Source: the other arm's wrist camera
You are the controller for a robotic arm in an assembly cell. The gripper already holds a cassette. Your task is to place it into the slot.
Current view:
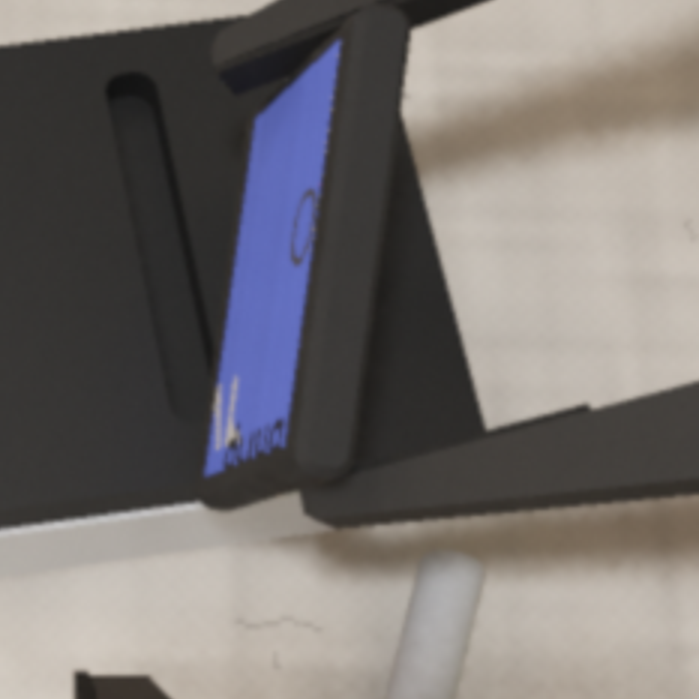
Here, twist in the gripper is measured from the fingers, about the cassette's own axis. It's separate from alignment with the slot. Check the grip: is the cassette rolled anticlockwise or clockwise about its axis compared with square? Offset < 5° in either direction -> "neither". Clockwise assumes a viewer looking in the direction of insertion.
clockwise
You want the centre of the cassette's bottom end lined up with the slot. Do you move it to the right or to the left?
left
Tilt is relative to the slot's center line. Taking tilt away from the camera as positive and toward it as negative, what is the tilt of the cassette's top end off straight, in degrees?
-12.1°
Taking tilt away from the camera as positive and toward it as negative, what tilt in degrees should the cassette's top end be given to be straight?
+12.1°
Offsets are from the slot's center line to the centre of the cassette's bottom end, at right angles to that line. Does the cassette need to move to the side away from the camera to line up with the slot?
Yes
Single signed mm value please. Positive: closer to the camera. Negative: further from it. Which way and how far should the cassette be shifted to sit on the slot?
-11.0
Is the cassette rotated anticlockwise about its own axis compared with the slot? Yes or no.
no
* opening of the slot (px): x=163, y=241
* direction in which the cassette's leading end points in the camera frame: [-0.16, 0.07, 0.98]
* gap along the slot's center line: 6.7 mm
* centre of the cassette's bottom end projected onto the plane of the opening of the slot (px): x=236, y=331
